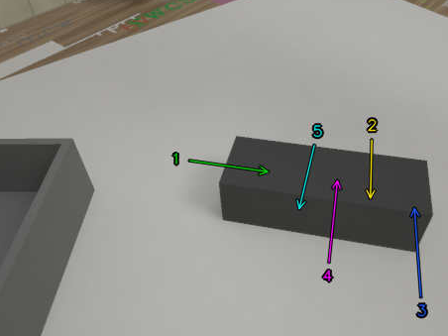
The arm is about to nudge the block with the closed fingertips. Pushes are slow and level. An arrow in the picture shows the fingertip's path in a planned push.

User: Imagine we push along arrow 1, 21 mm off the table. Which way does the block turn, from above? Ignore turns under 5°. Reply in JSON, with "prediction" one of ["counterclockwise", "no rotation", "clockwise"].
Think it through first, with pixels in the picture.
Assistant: The push goes from (189, 160) to (267, 171).
In the picture, it goes mostly right.
The center of mass is at (321, 191). Projected to the push's height, it's at (323, 179).
The push's line passes through the center of mass.
Pushing right, through the center of mass, slides it with almost no turn.
Answer: {"prediction": "no rotation"}
